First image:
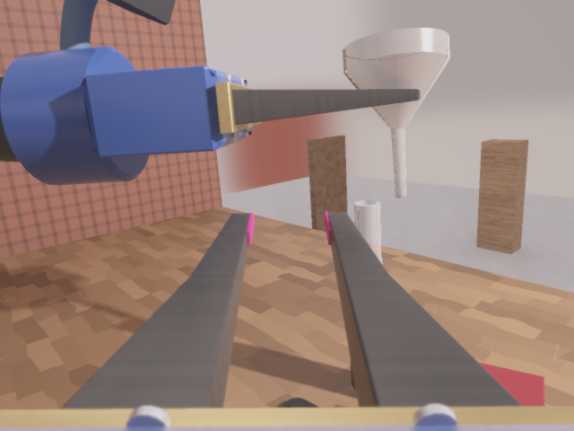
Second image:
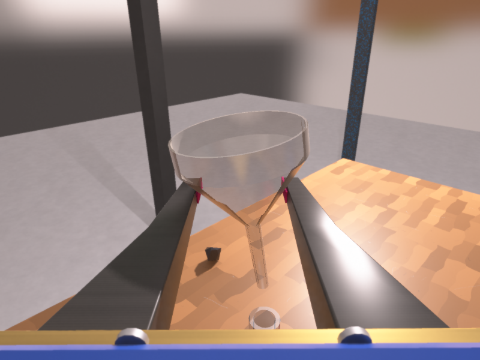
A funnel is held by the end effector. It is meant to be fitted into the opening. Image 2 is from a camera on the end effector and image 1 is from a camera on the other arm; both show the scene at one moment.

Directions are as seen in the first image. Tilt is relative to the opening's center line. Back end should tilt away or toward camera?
toward

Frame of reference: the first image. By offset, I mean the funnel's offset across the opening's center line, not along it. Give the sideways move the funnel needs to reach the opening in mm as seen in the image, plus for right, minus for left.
-16.8 mm

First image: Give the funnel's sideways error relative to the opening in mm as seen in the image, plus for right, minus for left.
+16.8 mm

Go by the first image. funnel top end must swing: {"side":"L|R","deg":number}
{"side":"R","deg":2}
